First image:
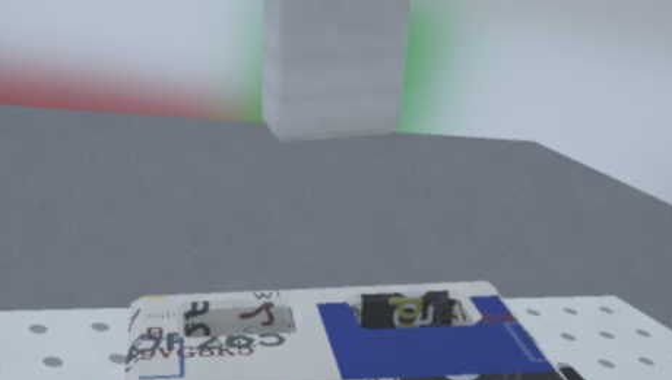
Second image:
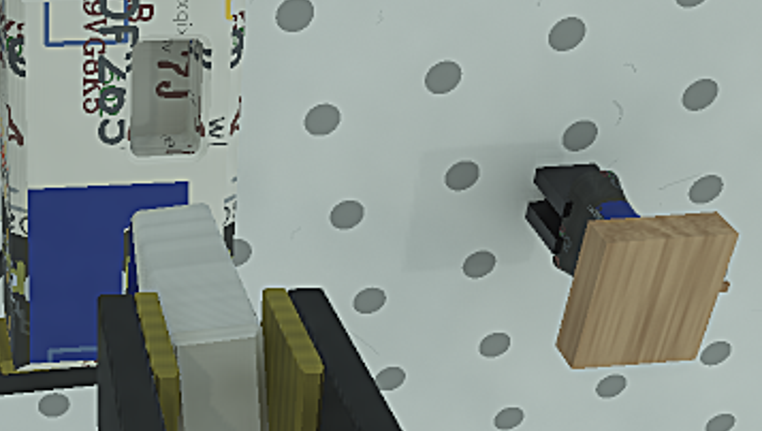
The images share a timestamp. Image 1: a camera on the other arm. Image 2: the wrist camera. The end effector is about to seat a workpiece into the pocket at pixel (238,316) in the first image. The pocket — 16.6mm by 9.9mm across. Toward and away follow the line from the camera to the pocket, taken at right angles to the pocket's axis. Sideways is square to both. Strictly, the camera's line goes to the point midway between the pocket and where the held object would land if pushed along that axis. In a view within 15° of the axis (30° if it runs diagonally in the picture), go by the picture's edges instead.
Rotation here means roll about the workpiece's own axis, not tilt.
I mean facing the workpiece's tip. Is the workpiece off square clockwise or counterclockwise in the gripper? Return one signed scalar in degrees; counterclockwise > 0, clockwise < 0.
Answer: -6
